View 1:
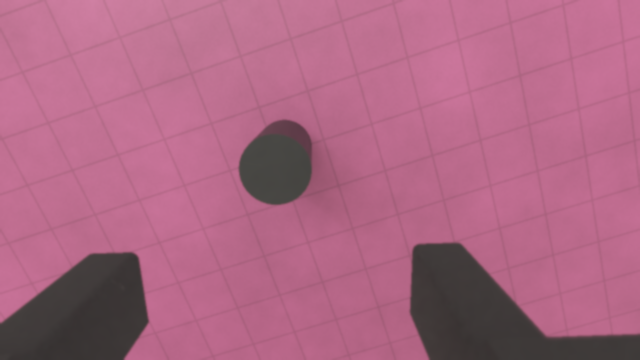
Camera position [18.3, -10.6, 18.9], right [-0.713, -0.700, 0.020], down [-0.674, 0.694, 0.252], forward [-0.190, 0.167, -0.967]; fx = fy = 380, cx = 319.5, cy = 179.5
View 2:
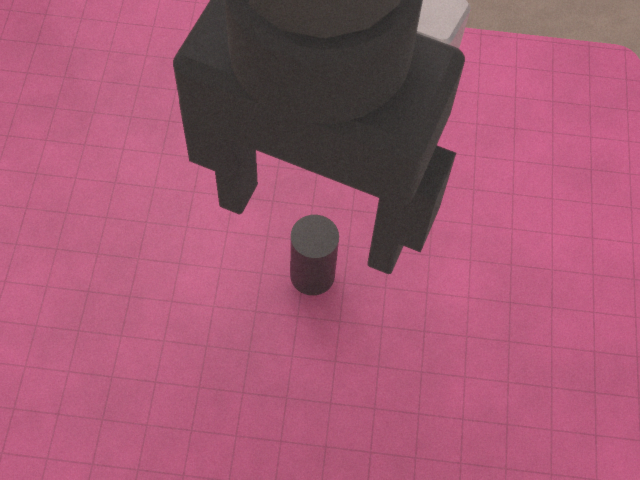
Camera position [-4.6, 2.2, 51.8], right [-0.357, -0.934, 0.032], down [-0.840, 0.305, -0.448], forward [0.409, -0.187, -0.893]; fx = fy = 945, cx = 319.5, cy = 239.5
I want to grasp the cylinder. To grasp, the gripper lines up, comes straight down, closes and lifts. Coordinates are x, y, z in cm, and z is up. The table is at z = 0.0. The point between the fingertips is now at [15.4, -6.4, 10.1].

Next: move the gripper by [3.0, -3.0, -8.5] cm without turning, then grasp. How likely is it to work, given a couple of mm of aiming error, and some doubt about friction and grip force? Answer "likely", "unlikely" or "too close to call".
unlikely
